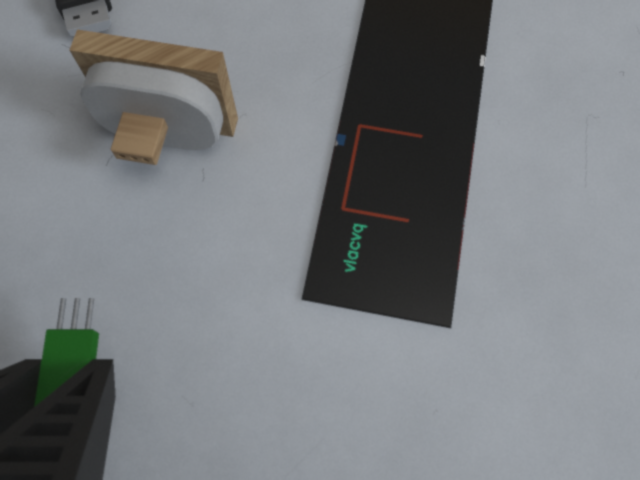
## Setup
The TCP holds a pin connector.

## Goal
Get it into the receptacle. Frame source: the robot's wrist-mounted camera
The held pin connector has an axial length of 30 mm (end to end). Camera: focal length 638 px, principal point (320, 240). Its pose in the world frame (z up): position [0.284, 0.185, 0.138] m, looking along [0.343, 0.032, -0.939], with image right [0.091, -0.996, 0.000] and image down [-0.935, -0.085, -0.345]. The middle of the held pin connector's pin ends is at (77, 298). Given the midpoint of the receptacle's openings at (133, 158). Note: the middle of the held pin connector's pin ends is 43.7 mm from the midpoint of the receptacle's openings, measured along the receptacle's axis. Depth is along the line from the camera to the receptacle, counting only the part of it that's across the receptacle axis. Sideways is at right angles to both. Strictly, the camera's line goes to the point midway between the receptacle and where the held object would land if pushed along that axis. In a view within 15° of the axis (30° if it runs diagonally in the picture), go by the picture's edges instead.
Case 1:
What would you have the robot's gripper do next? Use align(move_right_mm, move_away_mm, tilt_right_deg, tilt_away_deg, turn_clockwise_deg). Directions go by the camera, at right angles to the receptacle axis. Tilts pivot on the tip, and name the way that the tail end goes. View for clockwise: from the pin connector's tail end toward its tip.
align(2.6, 6.3, -9, 4, 0)
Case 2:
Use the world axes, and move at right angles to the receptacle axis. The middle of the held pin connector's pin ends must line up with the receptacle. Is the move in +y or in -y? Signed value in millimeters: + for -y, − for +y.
0.0
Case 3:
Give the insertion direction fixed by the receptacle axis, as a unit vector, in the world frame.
[1.00, -0.09, 0.00]
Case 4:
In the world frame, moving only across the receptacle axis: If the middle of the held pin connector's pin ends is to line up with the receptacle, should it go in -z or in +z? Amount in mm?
6.8 mm -z
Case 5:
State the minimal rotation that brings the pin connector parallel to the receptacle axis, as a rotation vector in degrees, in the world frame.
[0, 0, -10]
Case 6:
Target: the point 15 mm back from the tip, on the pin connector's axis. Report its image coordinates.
(69, 358)
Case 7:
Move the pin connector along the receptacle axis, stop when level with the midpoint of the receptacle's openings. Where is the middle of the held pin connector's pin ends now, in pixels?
(126, 146)
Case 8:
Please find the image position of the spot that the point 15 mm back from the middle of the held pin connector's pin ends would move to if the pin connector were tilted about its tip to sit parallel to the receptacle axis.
(58, 357)
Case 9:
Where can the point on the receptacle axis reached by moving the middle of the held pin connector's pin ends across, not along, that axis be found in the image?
(86, 305)
